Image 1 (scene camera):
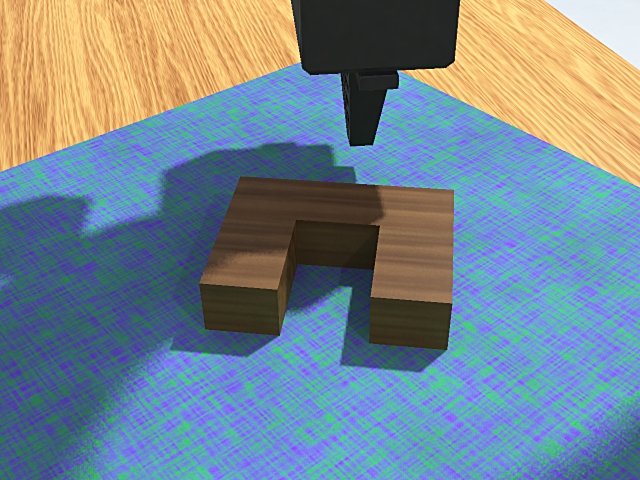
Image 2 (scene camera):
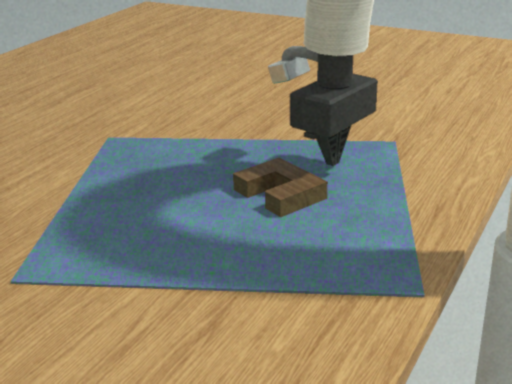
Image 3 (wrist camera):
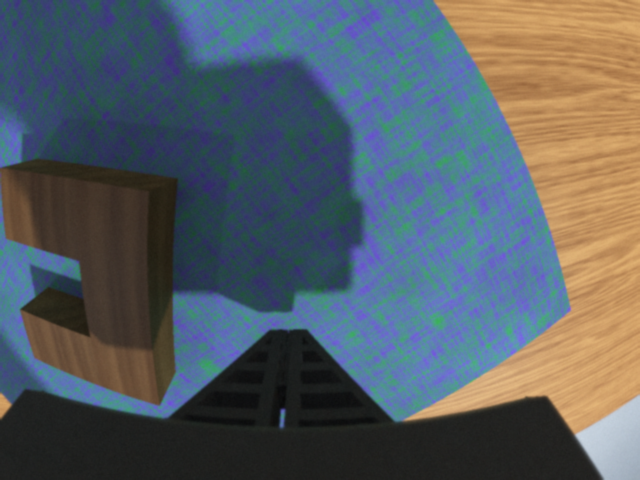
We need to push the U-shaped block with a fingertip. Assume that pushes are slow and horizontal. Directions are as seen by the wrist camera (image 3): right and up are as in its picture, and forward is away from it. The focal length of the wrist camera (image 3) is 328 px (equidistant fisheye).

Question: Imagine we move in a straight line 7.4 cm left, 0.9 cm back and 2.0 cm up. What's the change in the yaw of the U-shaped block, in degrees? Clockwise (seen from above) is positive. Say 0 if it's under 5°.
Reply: -15

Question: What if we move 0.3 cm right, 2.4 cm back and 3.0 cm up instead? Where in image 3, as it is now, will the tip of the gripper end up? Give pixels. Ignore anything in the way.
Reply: [292, 260]

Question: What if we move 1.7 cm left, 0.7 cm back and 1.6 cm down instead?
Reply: [239, 388]
